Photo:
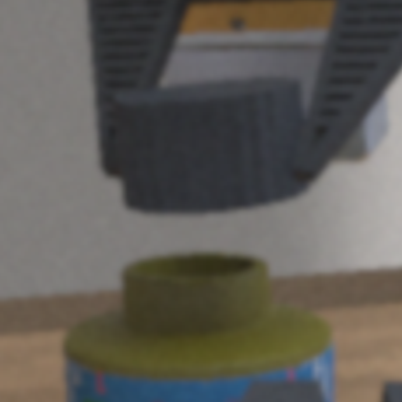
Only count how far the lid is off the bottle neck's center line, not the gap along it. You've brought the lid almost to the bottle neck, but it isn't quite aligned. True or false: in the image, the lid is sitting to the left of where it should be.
False

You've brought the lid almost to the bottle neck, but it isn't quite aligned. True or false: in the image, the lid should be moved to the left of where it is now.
True

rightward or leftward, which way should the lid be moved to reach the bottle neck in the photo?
leftward

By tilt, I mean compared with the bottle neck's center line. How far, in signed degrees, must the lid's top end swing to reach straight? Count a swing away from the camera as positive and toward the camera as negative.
+2°

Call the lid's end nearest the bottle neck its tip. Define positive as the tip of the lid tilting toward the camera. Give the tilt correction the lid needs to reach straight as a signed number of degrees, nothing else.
2

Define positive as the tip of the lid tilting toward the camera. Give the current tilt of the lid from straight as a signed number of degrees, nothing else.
-2

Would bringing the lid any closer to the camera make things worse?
Yes

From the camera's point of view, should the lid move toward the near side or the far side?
Toward the far side.

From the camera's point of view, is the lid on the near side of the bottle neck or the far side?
The near side.

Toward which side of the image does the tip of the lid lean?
Right

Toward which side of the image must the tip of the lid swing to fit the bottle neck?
Left
